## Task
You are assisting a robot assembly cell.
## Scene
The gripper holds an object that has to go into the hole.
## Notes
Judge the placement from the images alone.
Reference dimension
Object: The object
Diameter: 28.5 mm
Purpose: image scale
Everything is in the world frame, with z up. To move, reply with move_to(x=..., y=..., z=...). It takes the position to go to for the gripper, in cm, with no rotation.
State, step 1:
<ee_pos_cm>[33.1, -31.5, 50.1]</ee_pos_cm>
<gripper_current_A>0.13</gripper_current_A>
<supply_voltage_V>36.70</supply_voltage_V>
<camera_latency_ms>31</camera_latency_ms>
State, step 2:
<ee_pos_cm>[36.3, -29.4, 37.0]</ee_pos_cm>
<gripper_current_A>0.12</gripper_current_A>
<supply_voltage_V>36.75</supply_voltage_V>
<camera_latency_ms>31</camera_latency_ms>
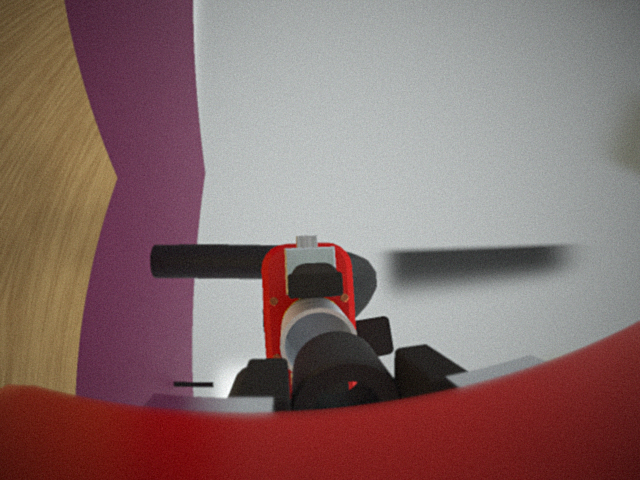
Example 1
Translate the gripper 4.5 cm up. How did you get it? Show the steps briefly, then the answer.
Now at [36.3, -29.4, 37.0]
Move by [0.0, 0.0, 4.5]
x: 36.3 + 0.0 = 36.3
y: -29.4 + 0.0 = -29.4
z: 37.0 + 4.5 = 41.5
=> move_to(x=36.3, y=-29.4, z=41.5)
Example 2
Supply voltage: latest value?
36.75 V
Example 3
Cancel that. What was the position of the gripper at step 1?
[33.1, -31.5, 50.1]
